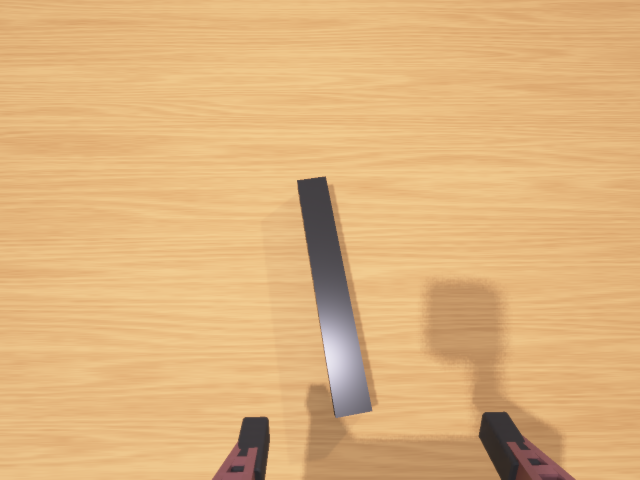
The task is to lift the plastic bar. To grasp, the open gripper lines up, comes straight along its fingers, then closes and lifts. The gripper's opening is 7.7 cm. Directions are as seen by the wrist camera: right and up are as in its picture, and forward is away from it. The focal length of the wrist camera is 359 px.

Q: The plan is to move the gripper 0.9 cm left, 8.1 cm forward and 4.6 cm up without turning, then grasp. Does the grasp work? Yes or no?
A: Yes

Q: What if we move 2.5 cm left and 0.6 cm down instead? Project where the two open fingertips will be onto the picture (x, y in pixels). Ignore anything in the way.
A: (200, 445) and (411, 440)

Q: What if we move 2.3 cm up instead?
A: (269, 366) and (479, 362)
